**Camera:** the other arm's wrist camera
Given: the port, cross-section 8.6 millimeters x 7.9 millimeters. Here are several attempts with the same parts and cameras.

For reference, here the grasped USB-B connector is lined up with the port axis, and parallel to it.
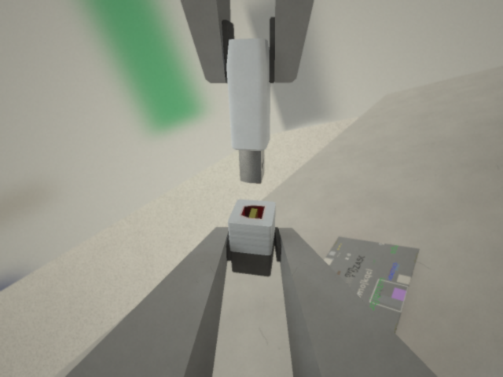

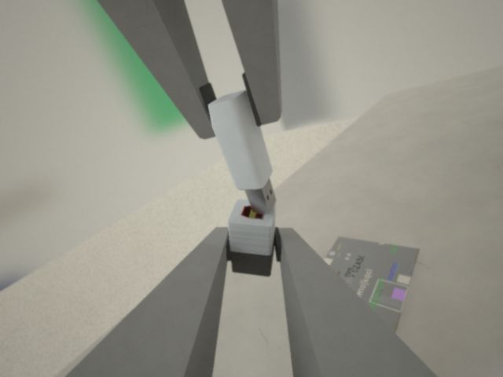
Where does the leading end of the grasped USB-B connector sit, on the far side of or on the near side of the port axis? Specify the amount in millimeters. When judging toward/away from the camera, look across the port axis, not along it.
1 mm to the far side
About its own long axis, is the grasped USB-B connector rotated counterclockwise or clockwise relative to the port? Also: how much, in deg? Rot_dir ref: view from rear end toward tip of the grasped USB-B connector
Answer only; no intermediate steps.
12° clockwise
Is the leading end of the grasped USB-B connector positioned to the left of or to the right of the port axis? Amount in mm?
4 mm right
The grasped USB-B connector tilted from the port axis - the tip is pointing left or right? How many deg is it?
16° right
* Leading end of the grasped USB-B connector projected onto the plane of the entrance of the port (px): (264,210)
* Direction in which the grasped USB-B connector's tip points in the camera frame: [0.29, 0.83, 0.48]

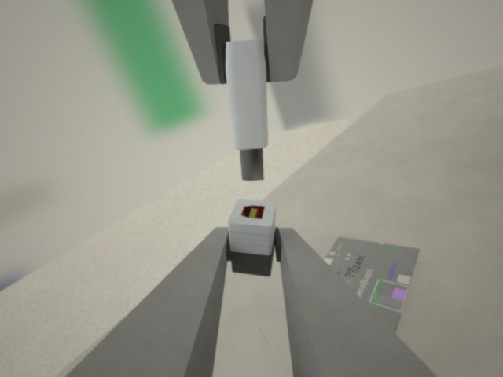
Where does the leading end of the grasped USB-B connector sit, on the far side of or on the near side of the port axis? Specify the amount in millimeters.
2 mm to the far side
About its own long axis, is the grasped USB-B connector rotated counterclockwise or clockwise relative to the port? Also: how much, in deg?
15° counterclockwise
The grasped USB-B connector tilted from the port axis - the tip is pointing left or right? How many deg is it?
2° right
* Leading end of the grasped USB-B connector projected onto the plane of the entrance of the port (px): (252,208)
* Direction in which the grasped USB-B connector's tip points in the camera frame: [0.06, 0.87, 0.49]

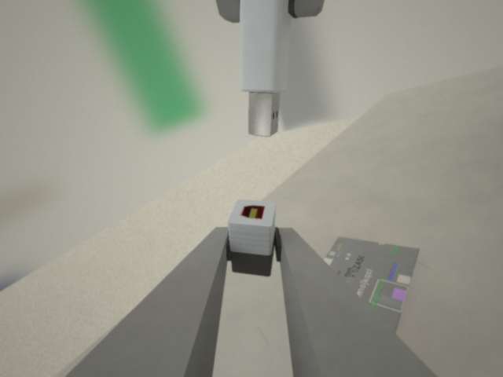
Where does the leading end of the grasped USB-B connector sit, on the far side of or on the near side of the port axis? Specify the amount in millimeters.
1 mm to the near side
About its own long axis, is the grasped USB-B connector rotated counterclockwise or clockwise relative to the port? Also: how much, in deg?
11° clockwise
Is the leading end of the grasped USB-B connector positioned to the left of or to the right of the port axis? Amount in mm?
4 mm right
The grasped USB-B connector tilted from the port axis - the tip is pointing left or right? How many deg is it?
2° left
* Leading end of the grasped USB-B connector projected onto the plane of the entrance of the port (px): (262,213)
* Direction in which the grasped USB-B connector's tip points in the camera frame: [-0.01, 0.91, 0.41]
